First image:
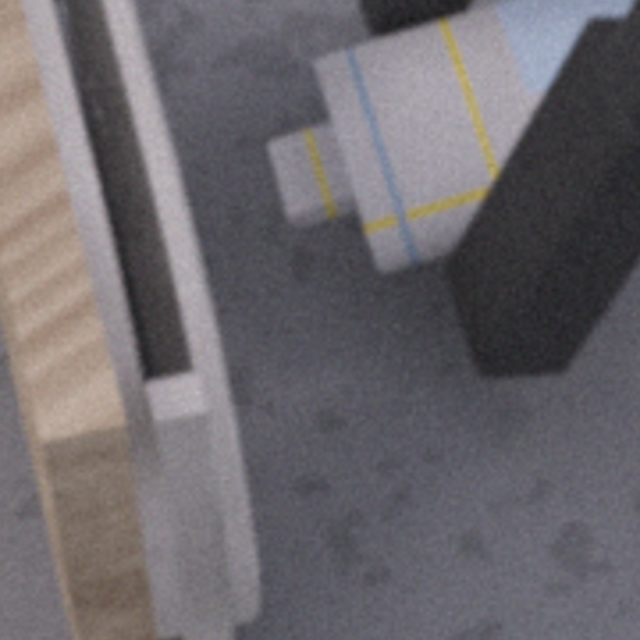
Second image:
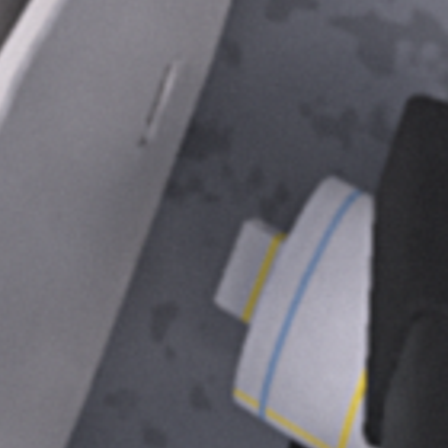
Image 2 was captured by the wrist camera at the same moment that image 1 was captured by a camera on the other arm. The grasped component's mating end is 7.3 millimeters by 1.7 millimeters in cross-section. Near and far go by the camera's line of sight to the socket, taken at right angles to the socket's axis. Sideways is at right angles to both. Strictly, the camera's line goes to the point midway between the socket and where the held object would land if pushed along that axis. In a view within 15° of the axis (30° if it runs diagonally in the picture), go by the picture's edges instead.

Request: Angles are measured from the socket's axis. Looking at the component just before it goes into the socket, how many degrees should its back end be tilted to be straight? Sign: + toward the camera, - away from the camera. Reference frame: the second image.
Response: -8°

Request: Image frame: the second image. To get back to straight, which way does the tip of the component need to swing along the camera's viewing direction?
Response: Toward the camera

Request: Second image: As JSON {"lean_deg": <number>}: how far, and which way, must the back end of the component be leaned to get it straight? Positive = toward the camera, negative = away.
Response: {"lean_deg": -8}

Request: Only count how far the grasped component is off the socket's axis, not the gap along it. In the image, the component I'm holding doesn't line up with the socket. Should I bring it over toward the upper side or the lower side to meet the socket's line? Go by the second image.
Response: upper

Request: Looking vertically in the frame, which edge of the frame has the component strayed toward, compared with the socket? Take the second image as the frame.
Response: The bottom edge

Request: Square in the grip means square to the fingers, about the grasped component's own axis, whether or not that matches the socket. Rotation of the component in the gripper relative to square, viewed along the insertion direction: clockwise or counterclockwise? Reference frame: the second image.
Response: Clockwise

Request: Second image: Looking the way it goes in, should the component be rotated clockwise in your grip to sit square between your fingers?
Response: No

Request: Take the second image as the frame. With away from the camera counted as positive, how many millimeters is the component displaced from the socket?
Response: 5.8 mm

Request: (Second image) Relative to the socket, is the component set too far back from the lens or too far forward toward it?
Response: Too far back from the lens, 5.8 mm.

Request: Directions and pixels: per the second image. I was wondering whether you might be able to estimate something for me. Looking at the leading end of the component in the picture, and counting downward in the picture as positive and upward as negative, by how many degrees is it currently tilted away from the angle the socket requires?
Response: -3°
